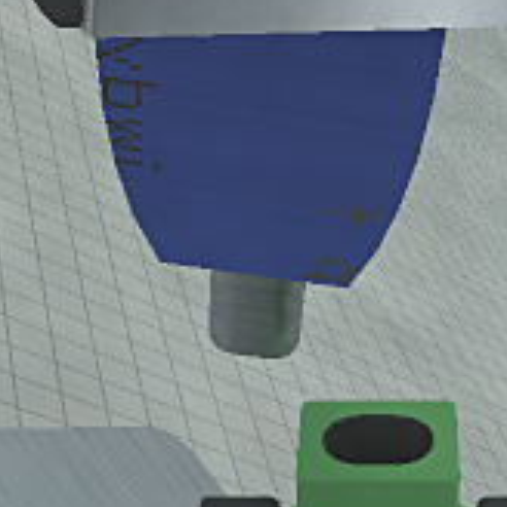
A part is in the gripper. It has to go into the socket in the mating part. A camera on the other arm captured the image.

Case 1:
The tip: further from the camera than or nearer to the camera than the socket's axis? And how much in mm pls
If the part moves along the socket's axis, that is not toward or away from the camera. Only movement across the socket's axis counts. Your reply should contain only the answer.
further, 8.4 mm
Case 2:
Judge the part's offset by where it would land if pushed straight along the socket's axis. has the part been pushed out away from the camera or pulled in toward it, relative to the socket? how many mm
pushed out away from the camera, 8.4 mm
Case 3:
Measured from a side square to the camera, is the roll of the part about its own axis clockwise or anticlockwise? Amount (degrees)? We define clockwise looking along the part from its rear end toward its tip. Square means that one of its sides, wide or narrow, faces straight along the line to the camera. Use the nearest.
clockwise, 3.4°
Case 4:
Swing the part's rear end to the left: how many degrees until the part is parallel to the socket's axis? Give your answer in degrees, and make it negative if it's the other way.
7.7
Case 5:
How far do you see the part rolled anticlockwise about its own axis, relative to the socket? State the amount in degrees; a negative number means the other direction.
-1.9
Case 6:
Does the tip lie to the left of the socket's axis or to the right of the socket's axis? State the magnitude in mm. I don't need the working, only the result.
left, 8.2 mm
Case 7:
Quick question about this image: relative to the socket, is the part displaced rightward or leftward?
It's displaced leftward.
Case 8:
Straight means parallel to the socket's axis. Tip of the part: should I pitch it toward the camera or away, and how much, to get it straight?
Toward, 3.6°
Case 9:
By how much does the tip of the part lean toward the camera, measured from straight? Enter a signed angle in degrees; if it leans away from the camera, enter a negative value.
-3.6°
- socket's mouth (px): (378, 439)
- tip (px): (253, 339)
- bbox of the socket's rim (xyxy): [324, 416, 431, 463]
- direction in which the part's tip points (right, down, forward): [-0.14, 0.67, 0.73]
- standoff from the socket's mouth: 2.8 mm
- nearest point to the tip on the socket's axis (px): (377, 406)
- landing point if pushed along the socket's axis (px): (256, 371)
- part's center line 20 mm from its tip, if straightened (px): (229, 59)
